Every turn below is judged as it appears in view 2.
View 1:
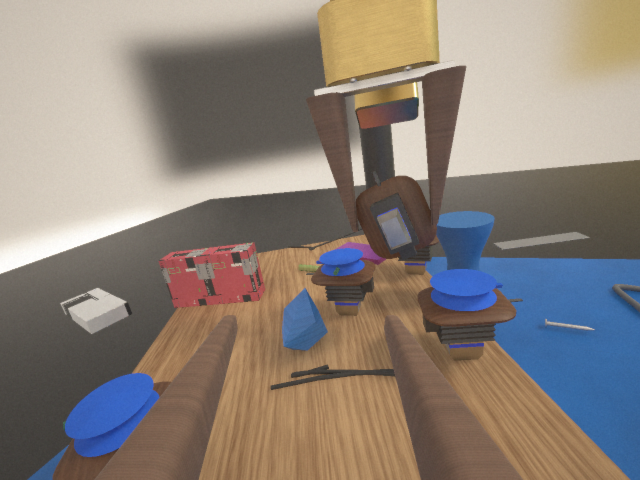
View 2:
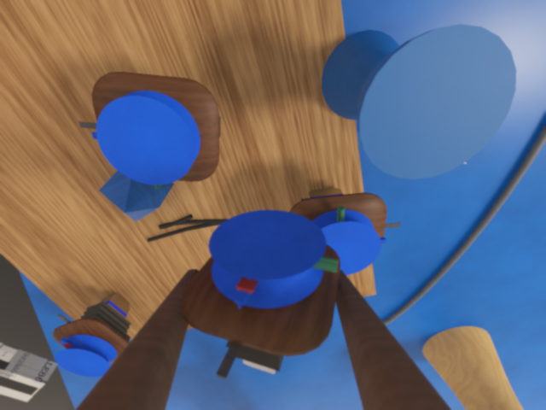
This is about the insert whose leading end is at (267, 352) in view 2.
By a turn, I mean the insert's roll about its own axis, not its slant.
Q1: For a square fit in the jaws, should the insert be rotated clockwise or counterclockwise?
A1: Counterclockwise
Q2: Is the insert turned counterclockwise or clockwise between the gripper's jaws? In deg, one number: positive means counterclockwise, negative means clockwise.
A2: -18.3
